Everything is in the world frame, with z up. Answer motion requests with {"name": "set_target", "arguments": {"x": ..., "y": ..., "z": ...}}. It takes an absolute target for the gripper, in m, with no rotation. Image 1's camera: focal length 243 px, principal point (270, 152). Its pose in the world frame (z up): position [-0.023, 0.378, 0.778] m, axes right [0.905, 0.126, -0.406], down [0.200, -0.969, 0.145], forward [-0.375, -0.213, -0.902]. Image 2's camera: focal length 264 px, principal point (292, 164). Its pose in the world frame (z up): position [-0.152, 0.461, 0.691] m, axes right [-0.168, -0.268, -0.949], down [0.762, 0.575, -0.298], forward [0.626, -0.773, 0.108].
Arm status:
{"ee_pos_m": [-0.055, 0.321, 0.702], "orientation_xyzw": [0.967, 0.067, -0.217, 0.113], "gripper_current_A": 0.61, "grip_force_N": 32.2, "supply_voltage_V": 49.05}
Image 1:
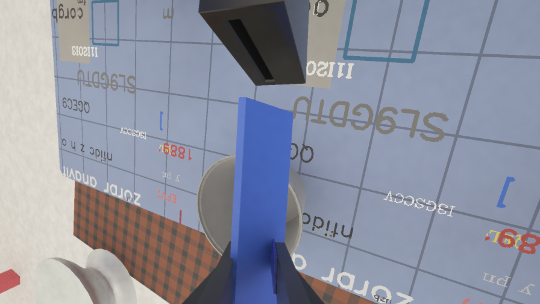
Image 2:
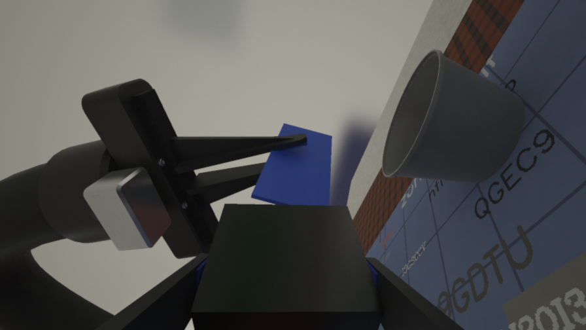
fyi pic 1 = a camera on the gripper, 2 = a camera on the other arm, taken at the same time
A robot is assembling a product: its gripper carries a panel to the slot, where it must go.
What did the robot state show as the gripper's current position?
[-0.055, 0.321, 0.702]

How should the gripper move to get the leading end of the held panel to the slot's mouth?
{"name": "set_target", "arguments": {"x": -0.064, "y": 0.337, "z": 0.700}}

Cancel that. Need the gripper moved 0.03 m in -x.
{"name": "set_target", "arguments": {"x": -0.085, "y": 0.321, "z": 0.702}}
